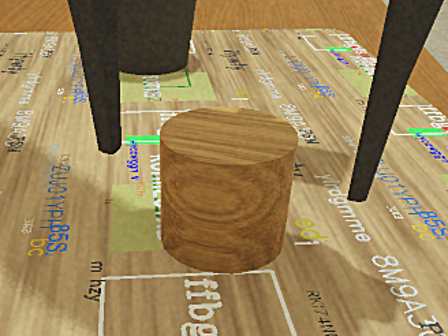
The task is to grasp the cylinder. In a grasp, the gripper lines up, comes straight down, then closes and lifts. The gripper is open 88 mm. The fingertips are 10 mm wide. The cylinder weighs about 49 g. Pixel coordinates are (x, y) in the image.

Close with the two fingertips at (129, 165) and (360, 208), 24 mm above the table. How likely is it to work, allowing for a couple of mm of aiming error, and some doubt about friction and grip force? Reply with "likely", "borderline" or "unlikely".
likely
